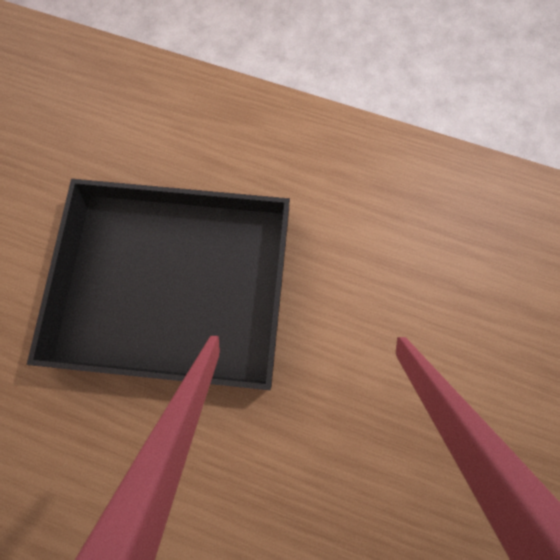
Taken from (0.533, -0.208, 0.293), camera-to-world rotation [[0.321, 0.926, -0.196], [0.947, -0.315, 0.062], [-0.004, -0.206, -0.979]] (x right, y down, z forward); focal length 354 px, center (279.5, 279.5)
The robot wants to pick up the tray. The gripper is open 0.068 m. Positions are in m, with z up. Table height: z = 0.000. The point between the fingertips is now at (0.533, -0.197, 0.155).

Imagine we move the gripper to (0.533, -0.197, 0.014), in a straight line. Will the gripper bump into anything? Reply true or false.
false
